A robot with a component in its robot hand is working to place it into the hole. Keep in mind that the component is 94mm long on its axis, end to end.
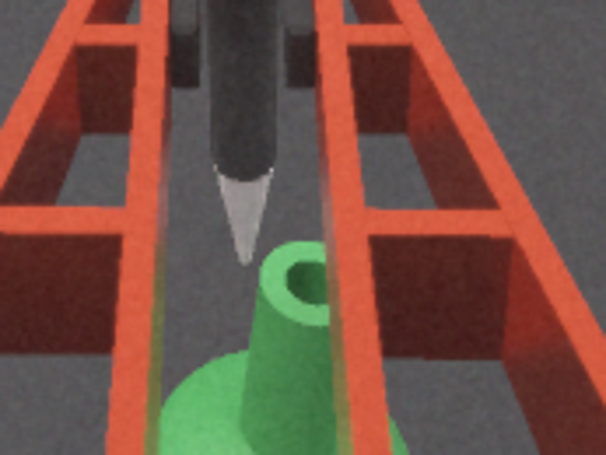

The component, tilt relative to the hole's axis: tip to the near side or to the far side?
far side

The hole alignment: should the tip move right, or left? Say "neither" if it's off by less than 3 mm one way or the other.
right

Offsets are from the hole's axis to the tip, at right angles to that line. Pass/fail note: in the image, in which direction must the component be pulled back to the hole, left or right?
Right

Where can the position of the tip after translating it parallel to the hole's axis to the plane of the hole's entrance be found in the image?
(233, 339)

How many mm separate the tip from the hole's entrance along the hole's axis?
13 mm

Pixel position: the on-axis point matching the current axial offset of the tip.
(326, 204)

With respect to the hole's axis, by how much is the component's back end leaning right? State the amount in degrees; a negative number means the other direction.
-3

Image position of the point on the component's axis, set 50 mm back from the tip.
(242, 23)

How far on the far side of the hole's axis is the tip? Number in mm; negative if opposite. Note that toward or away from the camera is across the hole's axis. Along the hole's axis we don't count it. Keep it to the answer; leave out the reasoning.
-11

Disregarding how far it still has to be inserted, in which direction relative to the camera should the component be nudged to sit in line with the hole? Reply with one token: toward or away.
away

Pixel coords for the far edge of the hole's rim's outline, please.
(315, 260)

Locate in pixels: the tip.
(245, 258)

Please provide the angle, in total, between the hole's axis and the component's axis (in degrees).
20°
